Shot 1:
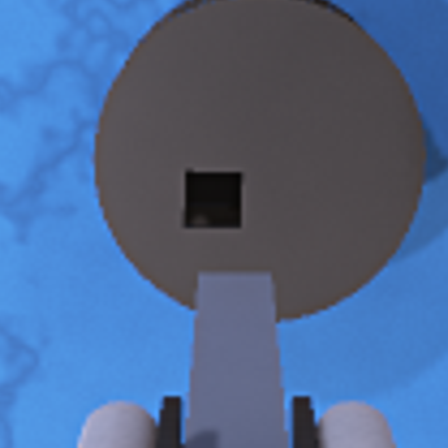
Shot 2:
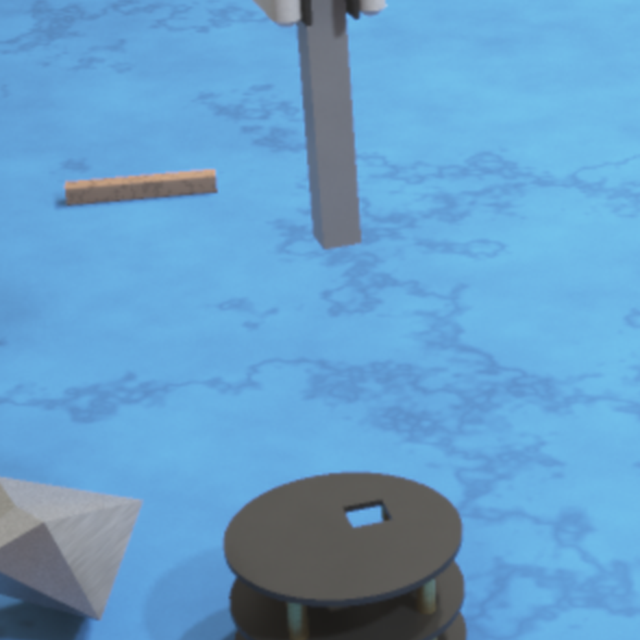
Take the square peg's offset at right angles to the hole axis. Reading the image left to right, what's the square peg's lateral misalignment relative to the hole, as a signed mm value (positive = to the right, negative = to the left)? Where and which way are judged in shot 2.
-3 mm
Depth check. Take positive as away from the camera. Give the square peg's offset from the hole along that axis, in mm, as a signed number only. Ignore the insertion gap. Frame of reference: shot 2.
-5
